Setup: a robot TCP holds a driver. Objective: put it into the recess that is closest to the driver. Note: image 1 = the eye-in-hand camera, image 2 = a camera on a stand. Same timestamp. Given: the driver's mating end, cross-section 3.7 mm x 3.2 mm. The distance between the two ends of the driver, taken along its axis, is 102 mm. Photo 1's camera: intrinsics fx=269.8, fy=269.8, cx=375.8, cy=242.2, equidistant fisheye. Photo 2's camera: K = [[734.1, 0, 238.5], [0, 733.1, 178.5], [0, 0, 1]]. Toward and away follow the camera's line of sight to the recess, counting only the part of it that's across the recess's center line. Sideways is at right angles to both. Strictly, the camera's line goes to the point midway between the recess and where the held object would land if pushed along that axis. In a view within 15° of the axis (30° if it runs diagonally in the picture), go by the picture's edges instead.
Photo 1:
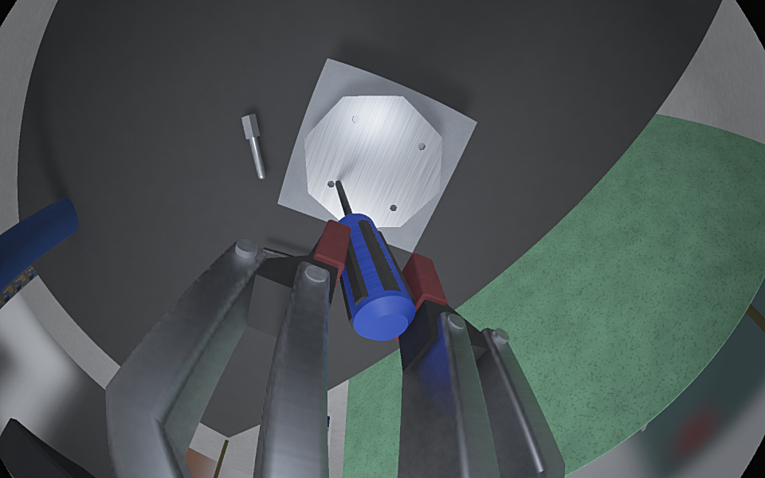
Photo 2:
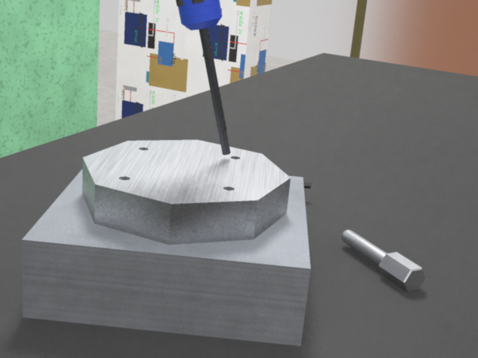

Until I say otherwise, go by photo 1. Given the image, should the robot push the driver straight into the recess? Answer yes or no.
No. Tilt the driver's tail end 15 degrees to the left, pivoting on its tip. Move the driver 3.1 mm to the left and 3.2 mm away from the viewer. Then guide it straight in.
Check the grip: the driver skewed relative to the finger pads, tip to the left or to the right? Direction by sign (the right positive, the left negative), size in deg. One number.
-15
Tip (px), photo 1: (338, 182)
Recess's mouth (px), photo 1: (331, 184)
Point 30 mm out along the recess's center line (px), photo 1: (321, 200)
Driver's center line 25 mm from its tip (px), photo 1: (344, 200)
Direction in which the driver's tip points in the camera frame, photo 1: [-0.24, -0.53, 0.81]
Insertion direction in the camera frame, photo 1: [-0.01, -0.45, 0.90]
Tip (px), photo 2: (226, 154)
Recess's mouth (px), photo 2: (235, 157)
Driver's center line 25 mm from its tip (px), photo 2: (215, 94)
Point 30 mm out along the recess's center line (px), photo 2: (241, 86)
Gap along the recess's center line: 2.1 mm
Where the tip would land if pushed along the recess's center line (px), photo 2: (226, 158)
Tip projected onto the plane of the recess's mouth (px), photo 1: (338, 182)
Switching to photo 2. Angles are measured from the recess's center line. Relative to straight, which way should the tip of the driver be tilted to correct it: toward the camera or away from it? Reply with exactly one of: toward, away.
away
